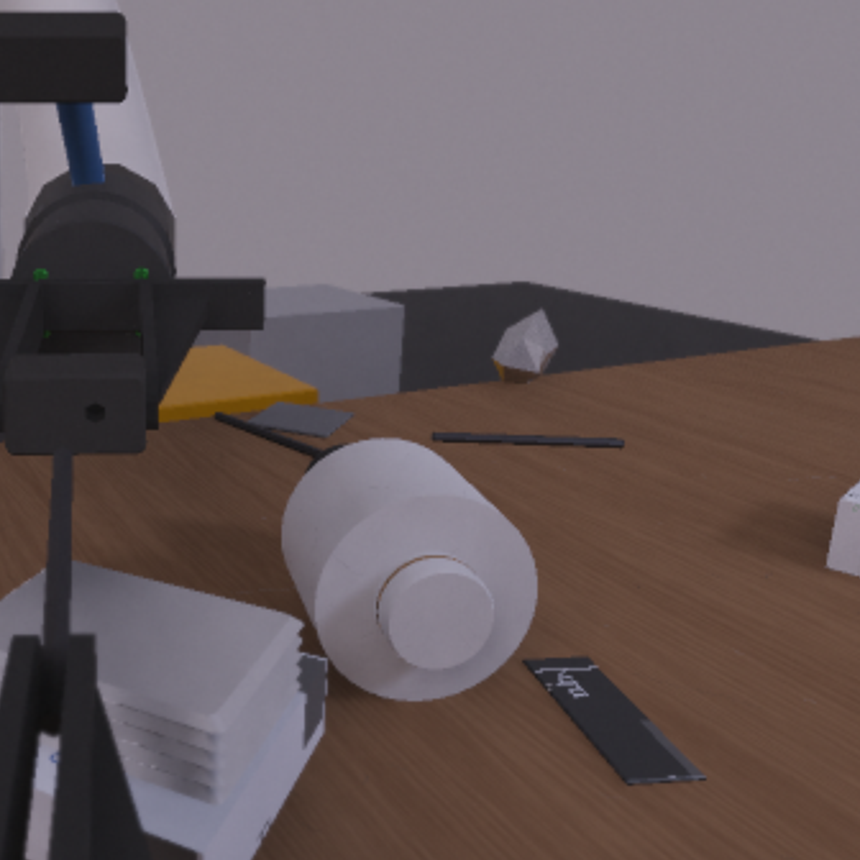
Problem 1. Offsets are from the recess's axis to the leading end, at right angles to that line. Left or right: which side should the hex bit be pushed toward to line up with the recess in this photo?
right
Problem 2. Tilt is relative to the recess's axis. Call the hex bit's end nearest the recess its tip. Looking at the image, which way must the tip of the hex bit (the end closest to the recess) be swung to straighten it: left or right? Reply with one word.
right
